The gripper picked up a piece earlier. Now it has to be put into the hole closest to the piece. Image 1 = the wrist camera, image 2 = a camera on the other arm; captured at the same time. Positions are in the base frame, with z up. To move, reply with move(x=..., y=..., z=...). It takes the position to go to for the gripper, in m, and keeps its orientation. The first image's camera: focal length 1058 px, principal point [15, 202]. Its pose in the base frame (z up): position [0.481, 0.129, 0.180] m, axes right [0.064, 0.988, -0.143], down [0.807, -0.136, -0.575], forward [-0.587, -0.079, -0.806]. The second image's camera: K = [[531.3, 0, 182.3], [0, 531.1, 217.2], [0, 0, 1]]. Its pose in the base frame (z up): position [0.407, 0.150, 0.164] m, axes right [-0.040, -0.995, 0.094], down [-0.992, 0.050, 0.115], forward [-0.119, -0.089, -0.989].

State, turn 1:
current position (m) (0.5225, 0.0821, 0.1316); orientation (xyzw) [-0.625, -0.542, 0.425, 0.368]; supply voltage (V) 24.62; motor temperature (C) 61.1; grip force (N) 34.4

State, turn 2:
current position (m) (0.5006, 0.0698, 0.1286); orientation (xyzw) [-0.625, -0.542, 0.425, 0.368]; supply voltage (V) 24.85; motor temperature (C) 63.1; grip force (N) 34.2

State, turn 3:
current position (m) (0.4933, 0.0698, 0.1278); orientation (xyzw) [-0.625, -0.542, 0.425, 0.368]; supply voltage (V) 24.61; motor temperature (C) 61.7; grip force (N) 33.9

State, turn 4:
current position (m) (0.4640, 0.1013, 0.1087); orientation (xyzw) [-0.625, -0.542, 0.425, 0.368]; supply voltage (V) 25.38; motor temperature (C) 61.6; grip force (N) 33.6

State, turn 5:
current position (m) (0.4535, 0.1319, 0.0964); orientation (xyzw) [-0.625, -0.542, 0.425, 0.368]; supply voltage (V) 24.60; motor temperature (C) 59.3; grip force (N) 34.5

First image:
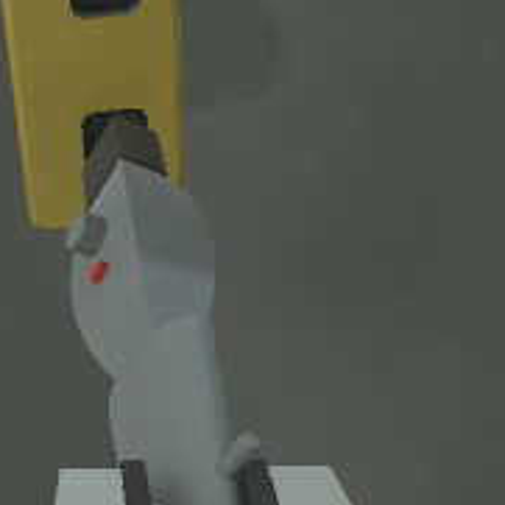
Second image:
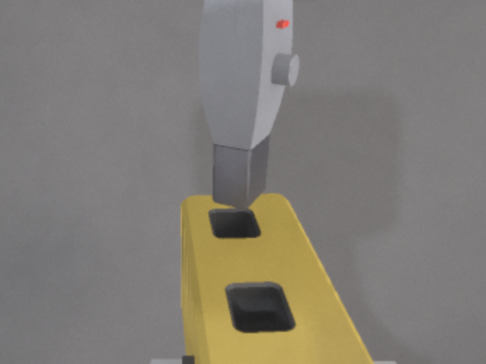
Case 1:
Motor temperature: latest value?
59.3 C

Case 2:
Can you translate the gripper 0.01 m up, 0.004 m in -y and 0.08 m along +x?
move(x=0.5335, y=0.1279, z=0.1064)
